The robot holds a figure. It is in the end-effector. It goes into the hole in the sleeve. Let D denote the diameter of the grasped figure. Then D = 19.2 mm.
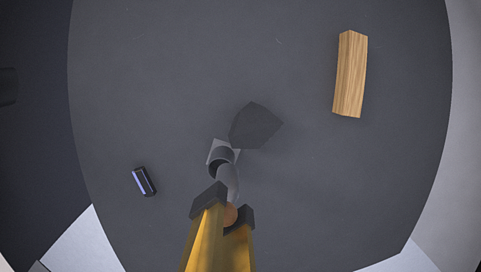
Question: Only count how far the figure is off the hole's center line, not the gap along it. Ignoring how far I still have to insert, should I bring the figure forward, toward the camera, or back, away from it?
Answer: I should bring it back.

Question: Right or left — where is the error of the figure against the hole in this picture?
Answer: Right

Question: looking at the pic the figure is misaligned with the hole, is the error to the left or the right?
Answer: to the right
